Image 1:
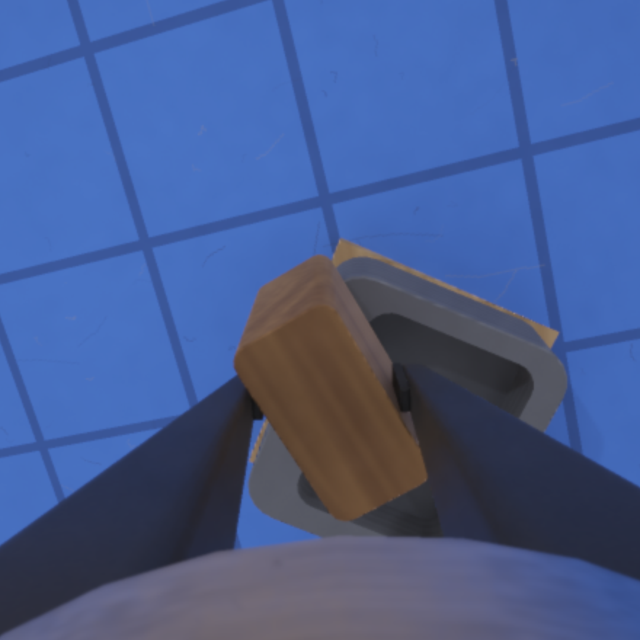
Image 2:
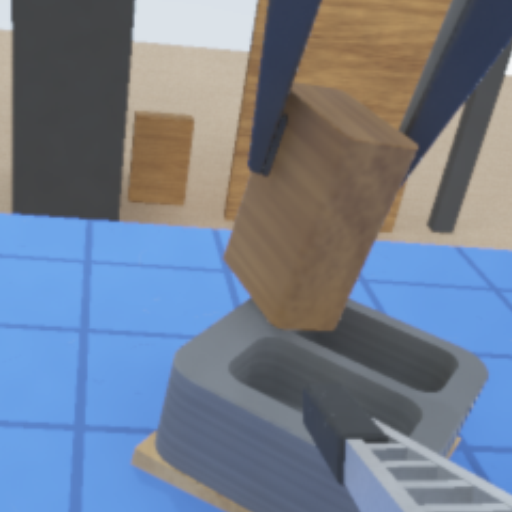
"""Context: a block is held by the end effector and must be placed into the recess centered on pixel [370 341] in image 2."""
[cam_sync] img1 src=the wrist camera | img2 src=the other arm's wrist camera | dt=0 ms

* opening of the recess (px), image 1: (437, 386)
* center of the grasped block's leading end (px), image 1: (328, 337)
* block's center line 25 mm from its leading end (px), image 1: (330, 369)
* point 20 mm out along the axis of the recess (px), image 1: (445, 416)
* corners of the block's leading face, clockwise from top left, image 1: (251, 292), (324, 248), (403, 381), (332, 420)
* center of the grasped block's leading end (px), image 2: (276, 291)
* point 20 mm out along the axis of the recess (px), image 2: (396, 278)
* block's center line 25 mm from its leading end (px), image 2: (306, 214)
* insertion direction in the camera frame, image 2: [-0.16, 0.78, 0.61]
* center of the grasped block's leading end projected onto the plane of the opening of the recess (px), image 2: (275, 295)
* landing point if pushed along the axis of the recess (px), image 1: (329, 336)
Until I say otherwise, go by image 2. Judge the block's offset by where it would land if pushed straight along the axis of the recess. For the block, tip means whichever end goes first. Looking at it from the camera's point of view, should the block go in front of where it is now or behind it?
front
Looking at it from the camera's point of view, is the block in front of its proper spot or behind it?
behind
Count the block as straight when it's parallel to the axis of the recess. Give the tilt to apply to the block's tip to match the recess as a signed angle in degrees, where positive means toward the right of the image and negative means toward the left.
+4°
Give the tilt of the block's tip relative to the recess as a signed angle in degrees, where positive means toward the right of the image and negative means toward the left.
-4°
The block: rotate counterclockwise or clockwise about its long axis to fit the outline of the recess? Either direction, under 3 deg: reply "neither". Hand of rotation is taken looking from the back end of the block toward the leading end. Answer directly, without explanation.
counterclockwise
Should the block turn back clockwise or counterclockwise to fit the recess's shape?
counterclockwise
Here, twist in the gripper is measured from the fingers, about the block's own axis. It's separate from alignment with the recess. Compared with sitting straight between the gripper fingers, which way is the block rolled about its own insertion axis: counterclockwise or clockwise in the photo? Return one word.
counterclockwise
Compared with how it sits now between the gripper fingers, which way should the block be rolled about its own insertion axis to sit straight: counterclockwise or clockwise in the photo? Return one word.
clockwise
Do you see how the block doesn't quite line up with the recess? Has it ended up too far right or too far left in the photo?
It's ended up too far left.
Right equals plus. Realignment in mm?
30.1 mm
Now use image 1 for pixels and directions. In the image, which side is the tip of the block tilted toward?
Left
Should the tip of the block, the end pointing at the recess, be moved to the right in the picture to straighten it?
Yes
